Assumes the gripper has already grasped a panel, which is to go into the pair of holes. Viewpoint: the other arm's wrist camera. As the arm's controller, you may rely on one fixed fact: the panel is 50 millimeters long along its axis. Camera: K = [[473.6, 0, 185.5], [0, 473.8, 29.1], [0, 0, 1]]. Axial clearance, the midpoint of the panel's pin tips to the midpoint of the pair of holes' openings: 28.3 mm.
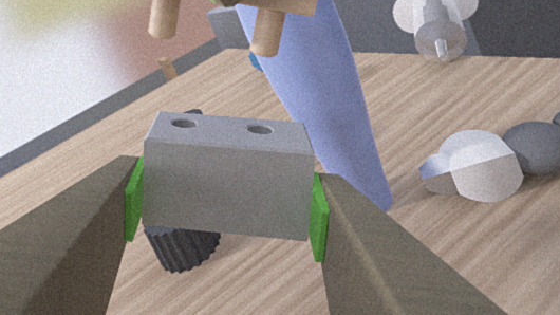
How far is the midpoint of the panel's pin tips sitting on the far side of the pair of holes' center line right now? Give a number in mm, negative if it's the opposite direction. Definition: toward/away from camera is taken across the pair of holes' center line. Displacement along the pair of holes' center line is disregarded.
-30.3

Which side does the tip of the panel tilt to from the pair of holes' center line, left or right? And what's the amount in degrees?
Left, 7 degrees

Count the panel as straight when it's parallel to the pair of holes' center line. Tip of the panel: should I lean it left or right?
Right.

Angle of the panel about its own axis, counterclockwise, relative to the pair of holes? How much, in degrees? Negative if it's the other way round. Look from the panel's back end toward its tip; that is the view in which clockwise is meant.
+1

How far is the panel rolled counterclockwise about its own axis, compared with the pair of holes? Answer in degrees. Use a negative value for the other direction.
+1

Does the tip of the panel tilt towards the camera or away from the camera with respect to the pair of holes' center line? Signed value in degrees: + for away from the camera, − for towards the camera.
+3

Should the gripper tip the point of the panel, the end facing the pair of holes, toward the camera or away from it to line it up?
Toward the camera
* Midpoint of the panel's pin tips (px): (212, 44)
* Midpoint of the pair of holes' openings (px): (221, 125)
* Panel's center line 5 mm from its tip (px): (216, 20)
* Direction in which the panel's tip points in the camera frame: [-0.15, 0.96, 0.24]
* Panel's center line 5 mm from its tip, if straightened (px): (213, 19)
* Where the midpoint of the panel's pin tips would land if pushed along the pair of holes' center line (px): (205, 178)
